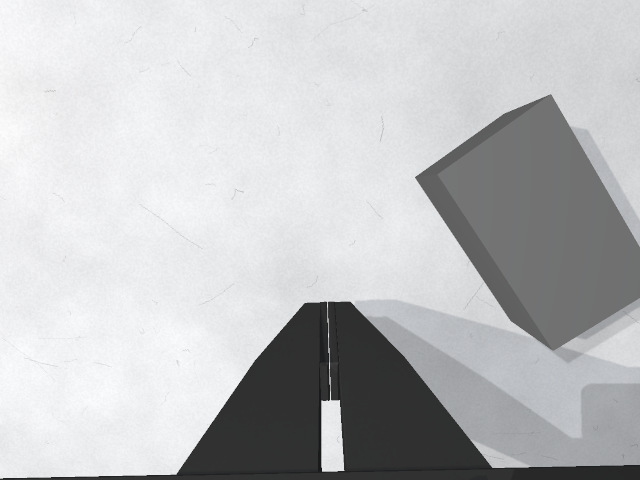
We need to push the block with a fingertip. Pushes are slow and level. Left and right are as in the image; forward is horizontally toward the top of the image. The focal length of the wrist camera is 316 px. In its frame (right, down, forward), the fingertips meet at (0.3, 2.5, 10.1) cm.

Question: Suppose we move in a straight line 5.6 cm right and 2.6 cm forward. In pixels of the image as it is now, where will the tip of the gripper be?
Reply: (511, 237)

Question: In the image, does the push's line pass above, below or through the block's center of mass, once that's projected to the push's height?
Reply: Through it

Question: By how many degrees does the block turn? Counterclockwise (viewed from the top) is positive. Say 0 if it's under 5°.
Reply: 0
